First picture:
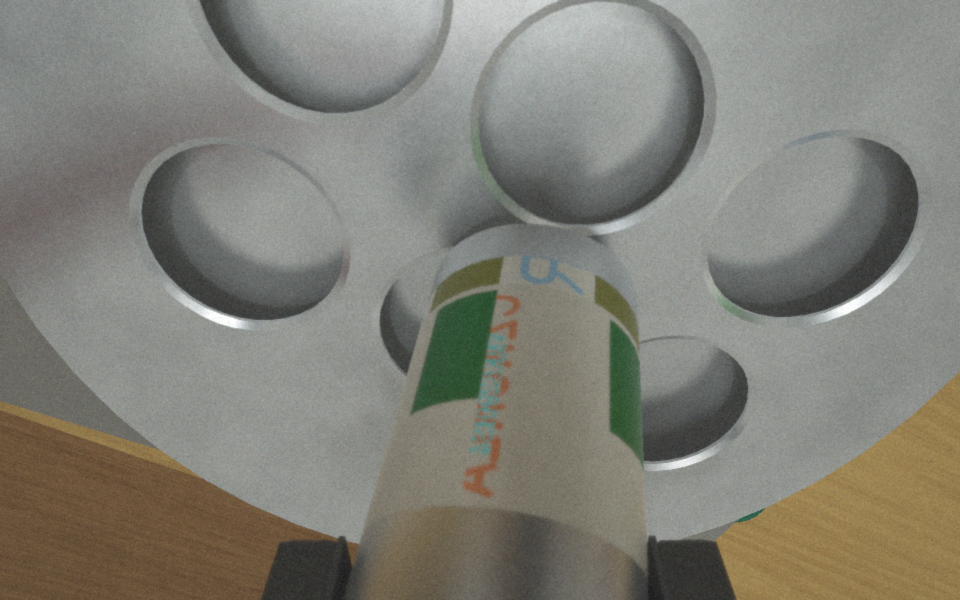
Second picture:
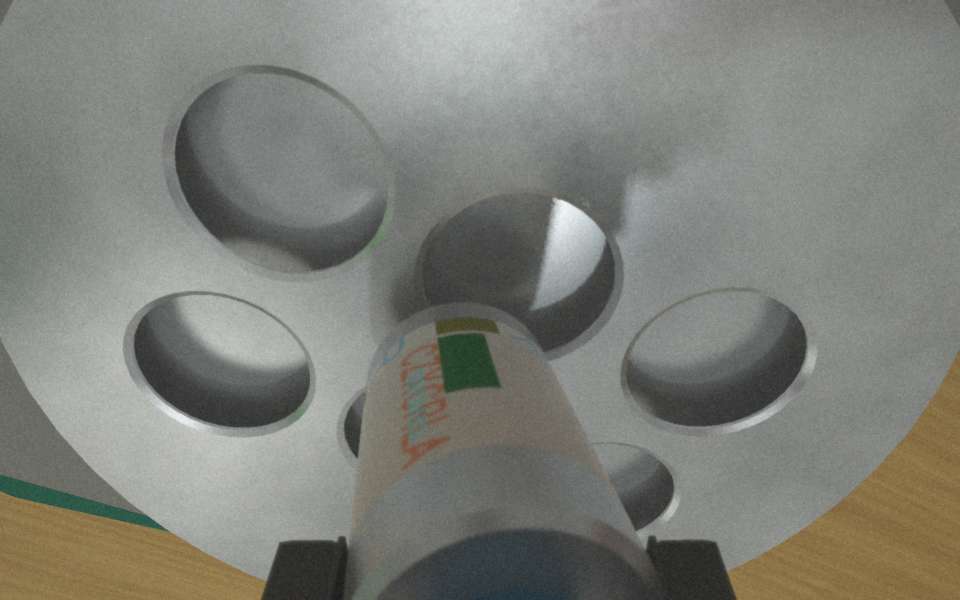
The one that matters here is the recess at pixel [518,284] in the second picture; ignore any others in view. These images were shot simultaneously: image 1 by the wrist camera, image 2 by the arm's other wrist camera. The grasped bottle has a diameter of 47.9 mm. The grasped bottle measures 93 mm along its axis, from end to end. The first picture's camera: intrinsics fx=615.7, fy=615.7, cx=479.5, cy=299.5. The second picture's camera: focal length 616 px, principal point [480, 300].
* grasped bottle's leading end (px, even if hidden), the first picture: [533, 296]
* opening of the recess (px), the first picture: [470, 333]
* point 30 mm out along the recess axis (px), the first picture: [467, 408]
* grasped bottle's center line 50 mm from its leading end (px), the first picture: [510, 491]
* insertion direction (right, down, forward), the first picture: [0.01, -0.55, 0.83]
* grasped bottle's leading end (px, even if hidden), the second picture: [458, 384]
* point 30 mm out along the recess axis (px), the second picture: [523, 355]
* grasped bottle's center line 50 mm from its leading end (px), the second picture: [481, 509]
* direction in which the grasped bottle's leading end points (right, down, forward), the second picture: [-0.12, -0.34, 0.93]
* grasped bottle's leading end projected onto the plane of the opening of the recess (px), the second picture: [460, 349]
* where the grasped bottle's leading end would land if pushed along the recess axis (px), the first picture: [530, 265]
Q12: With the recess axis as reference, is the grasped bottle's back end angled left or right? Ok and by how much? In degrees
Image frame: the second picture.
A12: right, 7.8°
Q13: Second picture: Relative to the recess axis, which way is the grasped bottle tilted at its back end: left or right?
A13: right
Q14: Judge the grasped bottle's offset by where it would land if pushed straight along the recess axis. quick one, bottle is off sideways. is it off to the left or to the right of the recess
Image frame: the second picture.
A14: to the left
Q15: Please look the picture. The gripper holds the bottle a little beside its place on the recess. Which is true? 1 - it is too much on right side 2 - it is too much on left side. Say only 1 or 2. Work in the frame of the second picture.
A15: 2
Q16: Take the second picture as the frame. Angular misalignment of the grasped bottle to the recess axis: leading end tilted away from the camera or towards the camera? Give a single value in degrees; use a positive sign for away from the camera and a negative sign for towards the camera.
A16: +13.1
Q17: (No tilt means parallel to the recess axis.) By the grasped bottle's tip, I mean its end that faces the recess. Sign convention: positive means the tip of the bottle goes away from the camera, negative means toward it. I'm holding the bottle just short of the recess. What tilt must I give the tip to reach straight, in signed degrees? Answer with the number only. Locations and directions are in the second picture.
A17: -13.1
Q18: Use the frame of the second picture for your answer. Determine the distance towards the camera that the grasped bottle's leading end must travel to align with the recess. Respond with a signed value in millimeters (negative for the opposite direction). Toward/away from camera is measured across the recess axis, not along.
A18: +21.8
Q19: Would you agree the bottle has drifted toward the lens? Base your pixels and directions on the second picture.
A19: No
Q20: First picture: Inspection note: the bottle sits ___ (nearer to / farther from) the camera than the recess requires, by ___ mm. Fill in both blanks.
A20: Nearer to, 21.3 mm
